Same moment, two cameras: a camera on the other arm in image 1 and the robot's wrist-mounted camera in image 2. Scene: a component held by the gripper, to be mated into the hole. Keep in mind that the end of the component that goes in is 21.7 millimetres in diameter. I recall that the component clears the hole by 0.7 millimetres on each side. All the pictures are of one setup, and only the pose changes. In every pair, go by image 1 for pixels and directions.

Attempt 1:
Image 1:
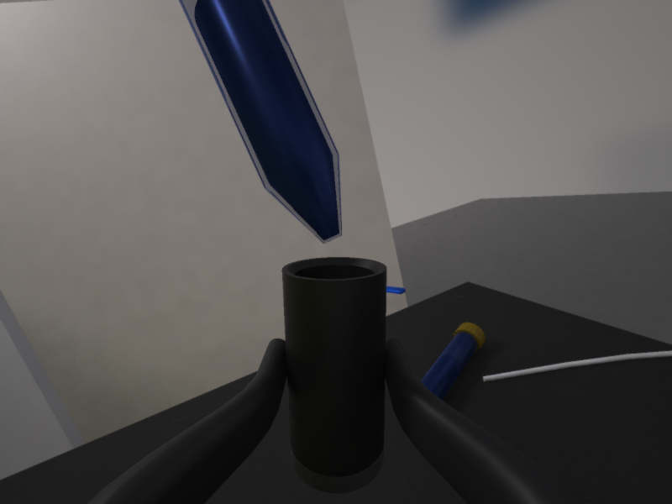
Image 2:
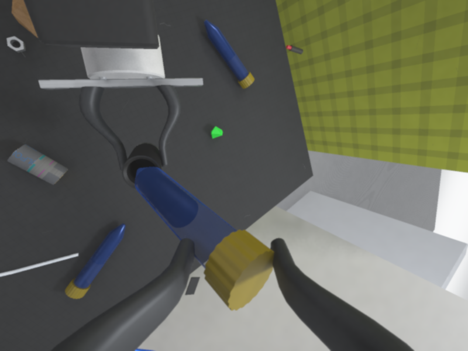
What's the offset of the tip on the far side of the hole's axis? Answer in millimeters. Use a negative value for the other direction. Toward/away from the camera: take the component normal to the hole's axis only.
-4.3

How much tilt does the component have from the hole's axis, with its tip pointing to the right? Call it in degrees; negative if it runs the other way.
24

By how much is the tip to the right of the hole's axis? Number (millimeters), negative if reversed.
-0.3
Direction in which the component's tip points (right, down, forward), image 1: [0.41, 0.91, 0.00]

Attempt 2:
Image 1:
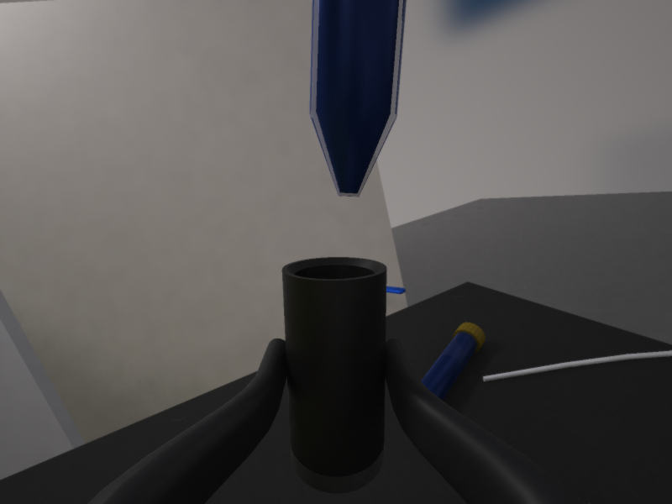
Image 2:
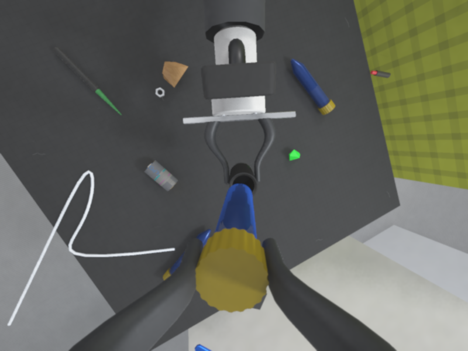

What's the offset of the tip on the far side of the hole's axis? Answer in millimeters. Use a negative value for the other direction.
-3.1

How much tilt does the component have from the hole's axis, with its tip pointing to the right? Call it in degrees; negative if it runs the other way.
-4

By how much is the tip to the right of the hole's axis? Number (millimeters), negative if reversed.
4.1
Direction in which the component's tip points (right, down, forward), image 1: [-0.05, 0.98, 0.20]

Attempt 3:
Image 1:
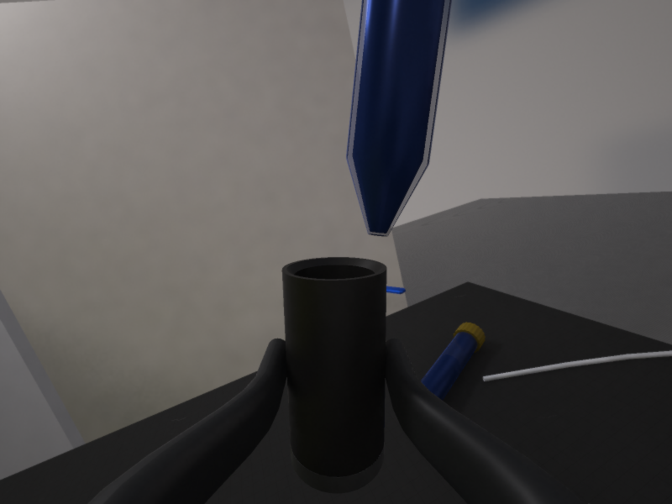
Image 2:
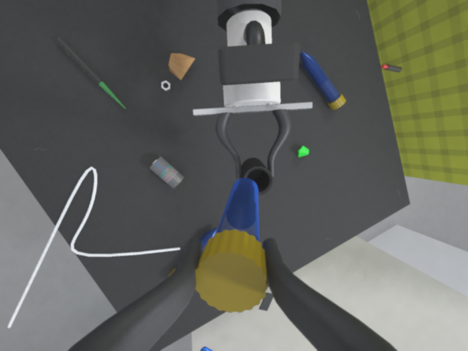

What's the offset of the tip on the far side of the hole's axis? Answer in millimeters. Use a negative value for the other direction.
-0.9

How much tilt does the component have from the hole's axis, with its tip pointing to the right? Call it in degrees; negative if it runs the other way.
-6

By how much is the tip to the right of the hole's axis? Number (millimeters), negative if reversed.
12.1
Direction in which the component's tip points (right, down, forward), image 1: [-0.10, 0.99, 0.14]
